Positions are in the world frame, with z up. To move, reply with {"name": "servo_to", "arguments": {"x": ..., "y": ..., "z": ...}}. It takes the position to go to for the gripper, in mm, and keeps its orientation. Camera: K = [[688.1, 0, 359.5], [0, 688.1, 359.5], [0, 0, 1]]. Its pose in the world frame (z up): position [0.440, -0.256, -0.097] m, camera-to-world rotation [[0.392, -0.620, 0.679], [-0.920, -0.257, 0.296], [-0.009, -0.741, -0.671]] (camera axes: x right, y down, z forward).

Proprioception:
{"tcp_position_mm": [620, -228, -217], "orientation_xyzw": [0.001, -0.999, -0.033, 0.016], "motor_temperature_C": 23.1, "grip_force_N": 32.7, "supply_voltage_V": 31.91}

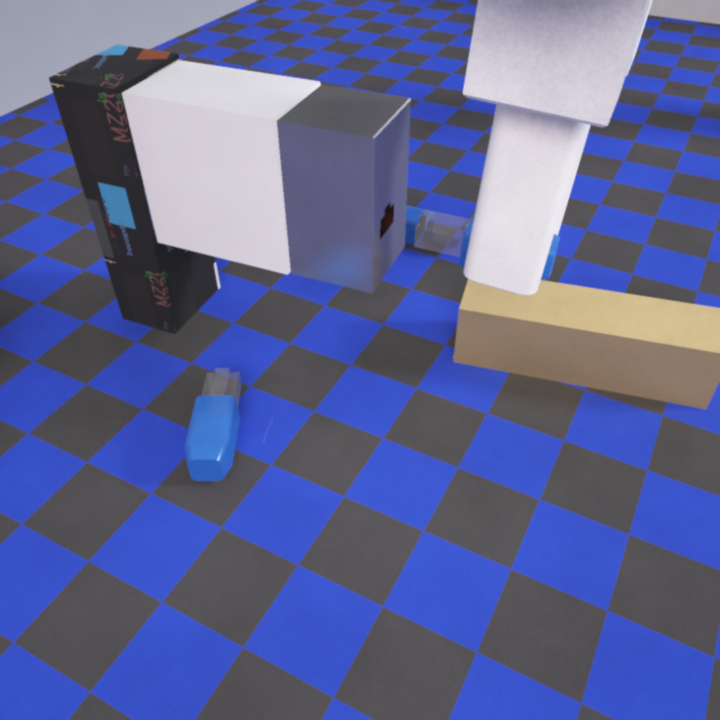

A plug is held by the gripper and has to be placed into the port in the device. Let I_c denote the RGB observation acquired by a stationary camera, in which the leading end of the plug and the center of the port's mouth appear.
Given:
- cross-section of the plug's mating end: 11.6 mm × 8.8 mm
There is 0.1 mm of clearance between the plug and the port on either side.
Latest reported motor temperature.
23.1 C
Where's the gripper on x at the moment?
620
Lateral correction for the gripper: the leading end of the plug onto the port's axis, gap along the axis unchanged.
{"name": "servo_to", "arguments": {"x": 620, "y": -228, "z": -217}}
